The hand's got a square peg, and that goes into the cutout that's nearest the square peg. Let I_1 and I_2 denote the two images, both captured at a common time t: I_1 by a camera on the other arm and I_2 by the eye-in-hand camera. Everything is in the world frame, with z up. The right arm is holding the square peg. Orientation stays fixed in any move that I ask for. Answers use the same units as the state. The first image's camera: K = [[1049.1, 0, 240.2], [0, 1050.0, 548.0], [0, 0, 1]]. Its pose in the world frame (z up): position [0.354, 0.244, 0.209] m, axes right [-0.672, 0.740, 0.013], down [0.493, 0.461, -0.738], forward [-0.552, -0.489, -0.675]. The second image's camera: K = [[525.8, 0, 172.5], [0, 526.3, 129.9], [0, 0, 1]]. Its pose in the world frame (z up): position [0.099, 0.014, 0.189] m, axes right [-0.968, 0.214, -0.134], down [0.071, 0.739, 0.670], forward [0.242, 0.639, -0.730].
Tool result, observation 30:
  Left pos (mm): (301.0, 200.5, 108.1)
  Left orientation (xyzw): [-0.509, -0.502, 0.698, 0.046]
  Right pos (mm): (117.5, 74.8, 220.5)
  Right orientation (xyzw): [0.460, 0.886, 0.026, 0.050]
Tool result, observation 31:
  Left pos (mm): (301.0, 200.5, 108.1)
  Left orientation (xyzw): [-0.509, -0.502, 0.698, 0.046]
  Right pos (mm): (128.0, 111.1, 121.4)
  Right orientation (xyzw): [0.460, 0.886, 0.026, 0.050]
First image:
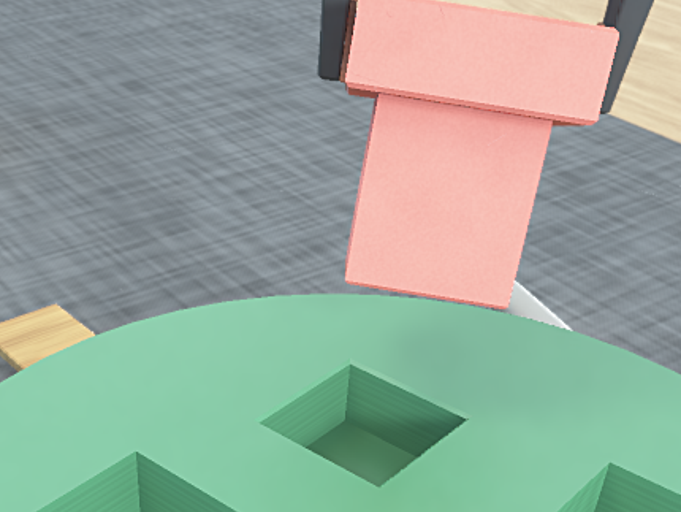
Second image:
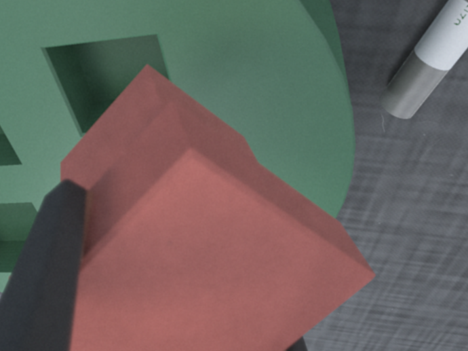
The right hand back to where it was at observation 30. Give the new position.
(117.5, 74.8, 220.5)

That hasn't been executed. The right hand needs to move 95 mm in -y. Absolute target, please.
(128.0, 16.1, 121.4)

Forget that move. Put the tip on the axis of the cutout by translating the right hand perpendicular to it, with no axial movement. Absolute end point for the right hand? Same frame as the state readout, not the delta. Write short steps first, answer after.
Now at (128.0, 111.1, 121.4)
Move by (19.1, 0.1, 0.0)
x: 128.0 + 19.1 = 147.1
y: 111.1 + 0.1 = 111.2
z: 121.4 + 0.0 = 121.4
Answer: (147.1, 111.2, 121.4)
